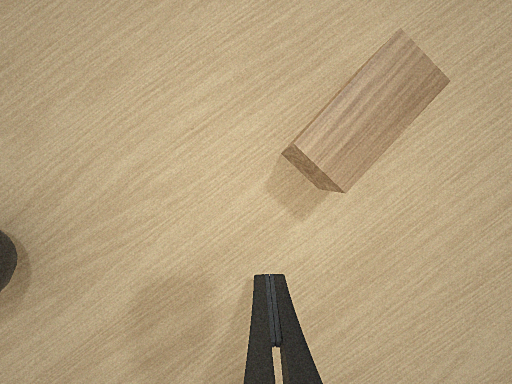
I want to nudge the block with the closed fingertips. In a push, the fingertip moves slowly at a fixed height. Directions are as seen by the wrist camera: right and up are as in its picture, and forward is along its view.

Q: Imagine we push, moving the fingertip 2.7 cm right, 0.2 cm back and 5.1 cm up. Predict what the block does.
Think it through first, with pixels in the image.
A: The push goes from [268, 277] to [324, 173].
In the image, it goes mostly up.
The center of mass is at [352, 122]. Projected to the push's height, it's at [346, 125].
The push's line passes through the center of mass.
Pushing up, through the center of mass, slides it with almost no turn.
Answer: It slides along with almost no turn.
